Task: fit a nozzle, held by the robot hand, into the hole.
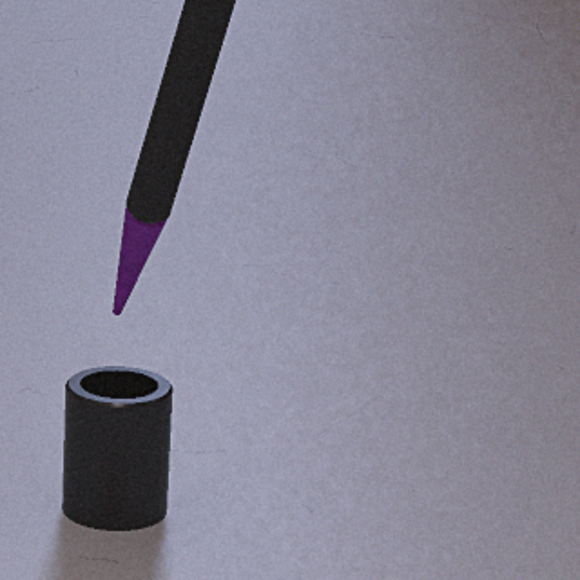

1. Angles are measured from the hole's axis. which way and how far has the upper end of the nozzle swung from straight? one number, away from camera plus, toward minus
-17°
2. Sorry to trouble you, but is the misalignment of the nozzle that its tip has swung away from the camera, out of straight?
Yes
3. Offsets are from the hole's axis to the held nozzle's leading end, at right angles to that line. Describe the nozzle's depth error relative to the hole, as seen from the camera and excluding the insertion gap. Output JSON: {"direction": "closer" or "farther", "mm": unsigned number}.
{"direction": "farther", "mm": 2}
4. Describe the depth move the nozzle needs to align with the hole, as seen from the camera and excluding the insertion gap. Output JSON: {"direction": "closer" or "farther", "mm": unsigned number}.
{"direction": "closer", "mm": 2}
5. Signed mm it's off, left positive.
1 mm
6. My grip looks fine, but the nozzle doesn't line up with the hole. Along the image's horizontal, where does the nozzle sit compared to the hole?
To the left of it.
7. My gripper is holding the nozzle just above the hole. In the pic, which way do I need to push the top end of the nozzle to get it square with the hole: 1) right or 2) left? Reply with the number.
2
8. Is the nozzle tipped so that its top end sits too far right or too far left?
right
